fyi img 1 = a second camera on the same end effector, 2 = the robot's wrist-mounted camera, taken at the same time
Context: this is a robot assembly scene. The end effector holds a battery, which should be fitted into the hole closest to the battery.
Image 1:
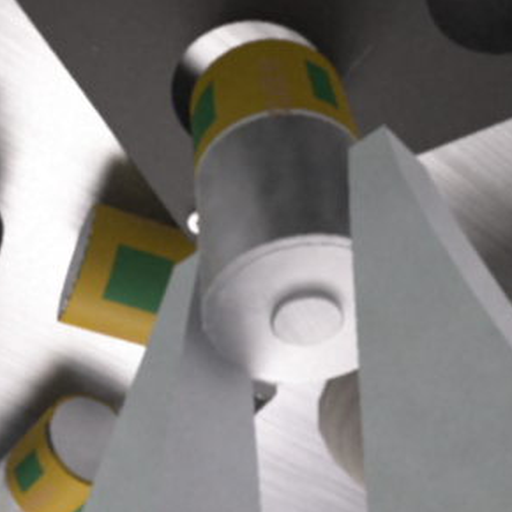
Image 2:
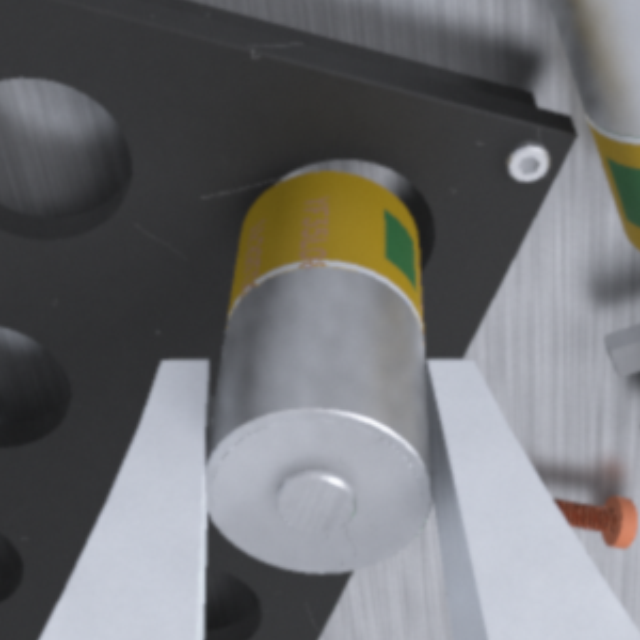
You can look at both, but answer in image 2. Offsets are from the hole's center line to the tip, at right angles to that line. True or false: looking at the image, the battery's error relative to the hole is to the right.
False

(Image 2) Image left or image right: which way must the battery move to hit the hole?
Image right

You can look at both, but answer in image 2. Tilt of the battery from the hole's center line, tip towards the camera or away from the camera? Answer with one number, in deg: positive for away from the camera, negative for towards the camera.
+2

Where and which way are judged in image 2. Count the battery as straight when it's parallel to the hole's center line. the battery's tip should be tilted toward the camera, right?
yes

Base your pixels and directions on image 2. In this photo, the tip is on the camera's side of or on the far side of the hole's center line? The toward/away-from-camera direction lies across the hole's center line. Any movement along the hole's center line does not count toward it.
camera's side

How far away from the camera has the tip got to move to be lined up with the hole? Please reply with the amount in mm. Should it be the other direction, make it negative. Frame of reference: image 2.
+1.8
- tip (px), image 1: (266, 105)
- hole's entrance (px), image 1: (250, 94)
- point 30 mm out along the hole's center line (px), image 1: (254, 201)
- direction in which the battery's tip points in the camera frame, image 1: [-0.03, -0.61, 0.79]
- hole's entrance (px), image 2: (342, 238)
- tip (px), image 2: (328, 245)
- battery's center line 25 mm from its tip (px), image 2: (323, 354)
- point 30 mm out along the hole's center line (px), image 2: (350, 374)
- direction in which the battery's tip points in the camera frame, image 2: [0.09, -0.54, 0.84]
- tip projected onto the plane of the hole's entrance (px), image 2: (328, 228)
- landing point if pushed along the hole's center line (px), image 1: (265, 92)
